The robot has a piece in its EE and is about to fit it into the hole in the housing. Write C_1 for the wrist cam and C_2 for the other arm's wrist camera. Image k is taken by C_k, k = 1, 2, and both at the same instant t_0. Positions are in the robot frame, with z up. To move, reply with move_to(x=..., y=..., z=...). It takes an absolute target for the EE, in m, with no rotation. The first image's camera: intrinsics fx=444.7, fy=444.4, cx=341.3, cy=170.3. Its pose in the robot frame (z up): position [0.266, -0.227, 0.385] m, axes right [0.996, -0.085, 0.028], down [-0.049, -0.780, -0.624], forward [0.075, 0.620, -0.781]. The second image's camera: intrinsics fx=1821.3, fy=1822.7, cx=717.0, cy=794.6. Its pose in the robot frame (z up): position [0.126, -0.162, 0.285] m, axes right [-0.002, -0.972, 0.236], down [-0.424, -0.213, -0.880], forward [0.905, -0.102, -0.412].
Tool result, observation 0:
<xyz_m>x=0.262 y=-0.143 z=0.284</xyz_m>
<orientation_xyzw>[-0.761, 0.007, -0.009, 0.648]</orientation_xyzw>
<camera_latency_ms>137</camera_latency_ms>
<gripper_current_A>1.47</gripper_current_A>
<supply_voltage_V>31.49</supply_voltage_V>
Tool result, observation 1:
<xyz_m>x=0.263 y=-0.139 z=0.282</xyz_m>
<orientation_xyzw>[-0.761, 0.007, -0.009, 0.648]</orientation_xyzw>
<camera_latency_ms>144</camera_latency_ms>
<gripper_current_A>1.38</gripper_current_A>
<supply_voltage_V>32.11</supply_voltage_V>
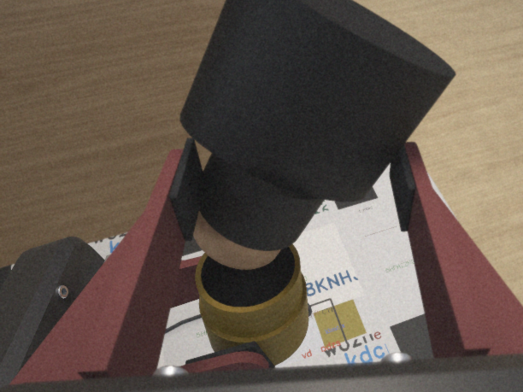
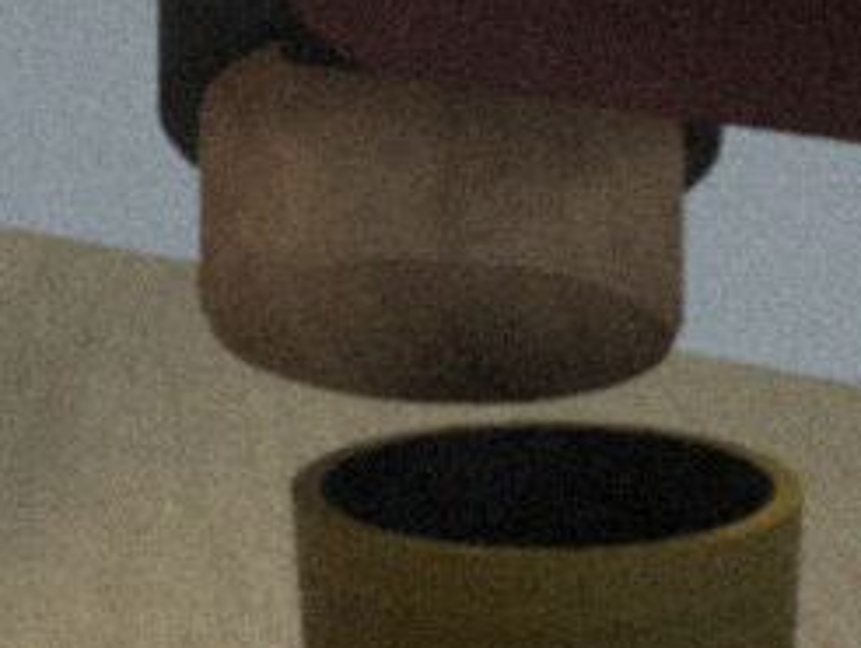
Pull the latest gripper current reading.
1.38 A
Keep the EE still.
move_to(x=0.263, y=-0.139, z=0.282)
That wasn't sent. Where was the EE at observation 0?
x=0.262 y=-0.143 z=0.284
